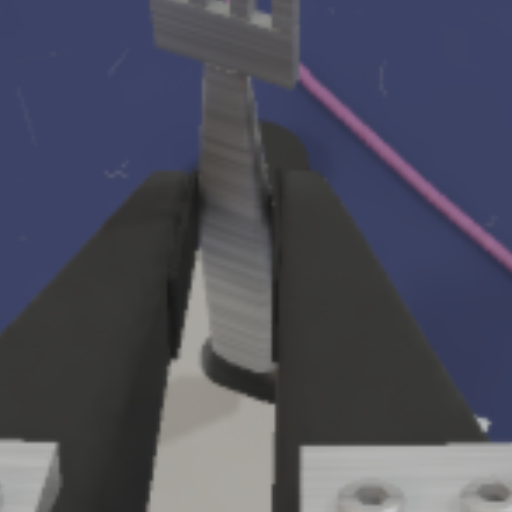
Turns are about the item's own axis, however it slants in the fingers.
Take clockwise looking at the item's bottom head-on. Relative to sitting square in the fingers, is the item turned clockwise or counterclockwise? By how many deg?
Counterclockwise, 22°
